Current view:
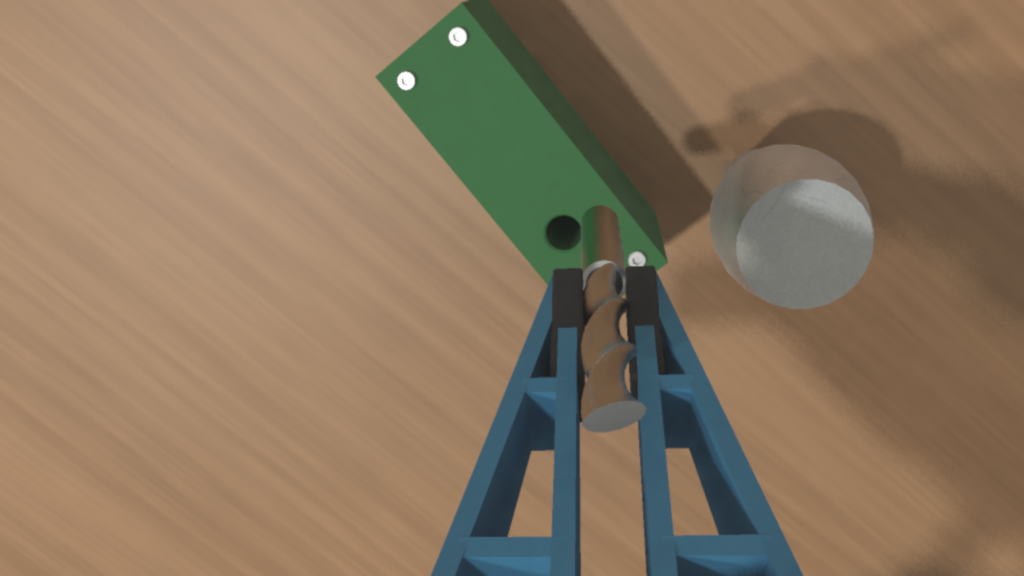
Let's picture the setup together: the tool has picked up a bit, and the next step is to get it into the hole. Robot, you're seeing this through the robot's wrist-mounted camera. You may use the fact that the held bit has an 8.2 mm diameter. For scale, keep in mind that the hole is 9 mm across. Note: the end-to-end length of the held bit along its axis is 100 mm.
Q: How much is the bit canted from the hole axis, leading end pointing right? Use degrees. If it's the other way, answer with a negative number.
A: -1
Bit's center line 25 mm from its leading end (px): [602, 253]
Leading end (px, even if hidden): [599, 222]
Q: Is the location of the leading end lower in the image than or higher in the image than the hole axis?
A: Higher
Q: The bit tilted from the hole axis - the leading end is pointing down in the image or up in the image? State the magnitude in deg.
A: 0°
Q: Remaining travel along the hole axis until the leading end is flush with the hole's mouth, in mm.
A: Unclear from nearly end-on: about 24 to 50 mm. A side view would help.
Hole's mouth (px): [563, 233]
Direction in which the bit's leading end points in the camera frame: [0.06, -0.30, 0.95]
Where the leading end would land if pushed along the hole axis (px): [599, 195]
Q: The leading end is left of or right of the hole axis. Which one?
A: Right
